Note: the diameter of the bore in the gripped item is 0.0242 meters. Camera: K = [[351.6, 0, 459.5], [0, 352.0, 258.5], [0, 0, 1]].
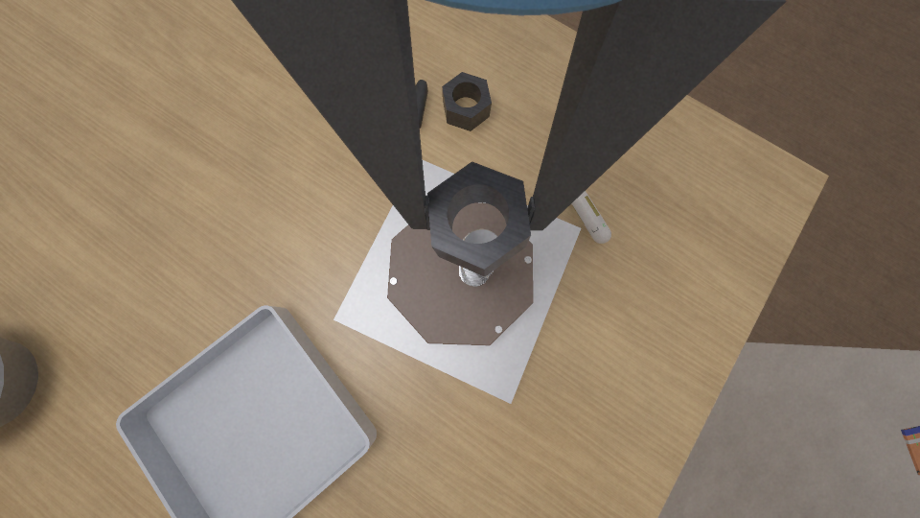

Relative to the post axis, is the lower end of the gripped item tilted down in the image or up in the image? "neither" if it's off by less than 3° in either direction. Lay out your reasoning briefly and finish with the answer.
Lower end at [479, 228]
20 mm back along its center line: [477, 213]
If it were straight, that would be at [482, 214]
The difference has a component of 0.2 px up in the image
At about 2.44 px/mm, that's 0.2 / 2.44 = 0.1 mm
Its tail end leans asin(0.1 / 20) = 0° that way
Answer: neither

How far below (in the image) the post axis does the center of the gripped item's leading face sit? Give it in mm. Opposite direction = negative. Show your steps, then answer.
Lower end at [479, 228], post at [482, 249]
Gap along the axis ≈ 34.5 mm
Pushed straight on, it lands at [475, 245]
Its miss has a component of 3.2 px up in the image
Scale that way ≈ 1.8 px/mm
Offset = 3.2 / 1.8 = 1.8 mm
Answer: -1.8

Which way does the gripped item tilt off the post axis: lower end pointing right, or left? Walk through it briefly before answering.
Lower end at [479, 228]
20 mm back along its center line: [477, 213]
If it were straight, that would be at [482, 214]
The difference has a component of 4.8 px left
At about 2.55 px/mm, that's 4.8 / 2.55 = 1.9 mm
Its tail end leans asin(1.9 / 20) = 5° that way, so its lower end points right
Answer: right

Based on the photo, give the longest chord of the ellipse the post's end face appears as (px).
40 px

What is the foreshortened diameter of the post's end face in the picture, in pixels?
39 px

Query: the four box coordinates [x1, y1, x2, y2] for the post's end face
[462, 229, 502, 268]

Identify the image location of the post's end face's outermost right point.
[502, 249]

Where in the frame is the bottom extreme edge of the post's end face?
[482, 268]

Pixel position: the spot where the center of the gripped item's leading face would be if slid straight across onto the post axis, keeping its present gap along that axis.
[487, 232]
